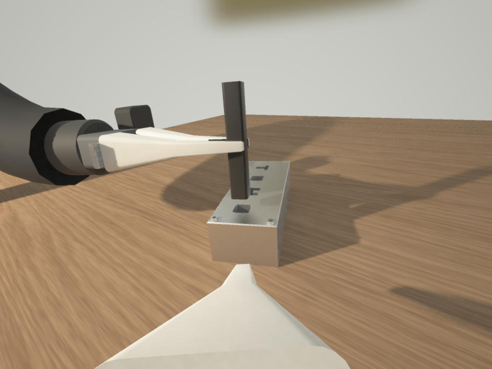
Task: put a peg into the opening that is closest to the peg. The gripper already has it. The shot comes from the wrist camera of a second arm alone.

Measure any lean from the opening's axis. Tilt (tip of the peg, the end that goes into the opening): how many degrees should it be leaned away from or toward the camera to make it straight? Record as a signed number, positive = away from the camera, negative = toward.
5°
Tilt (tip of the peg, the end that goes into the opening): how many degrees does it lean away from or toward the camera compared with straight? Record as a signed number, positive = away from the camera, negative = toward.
-5°
